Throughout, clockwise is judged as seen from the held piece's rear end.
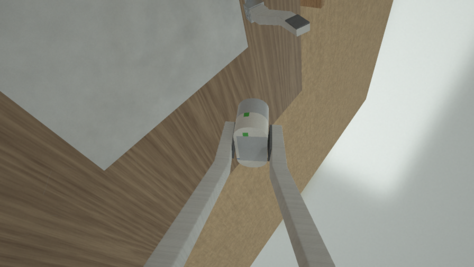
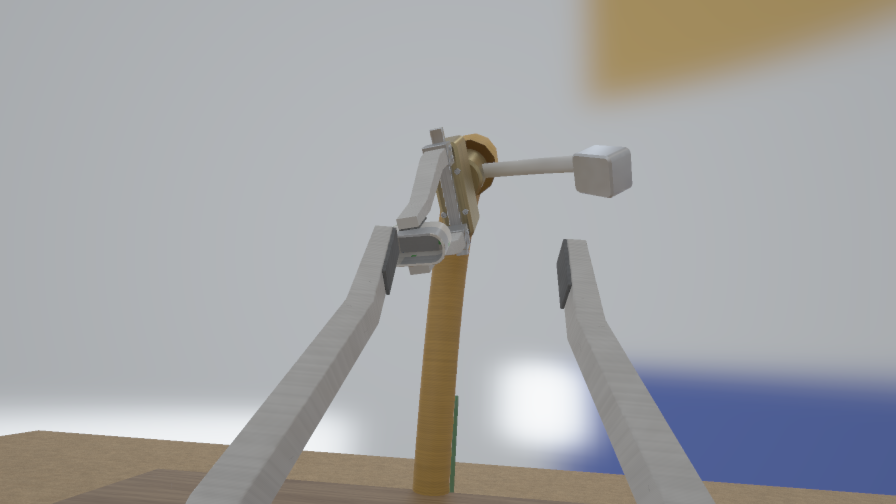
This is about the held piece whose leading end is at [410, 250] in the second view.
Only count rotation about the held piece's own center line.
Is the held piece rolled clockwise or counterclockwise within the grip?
Counterclockwise
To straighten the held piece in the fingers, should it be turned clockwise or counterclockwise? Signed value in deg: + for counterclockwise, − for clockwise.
-5.1
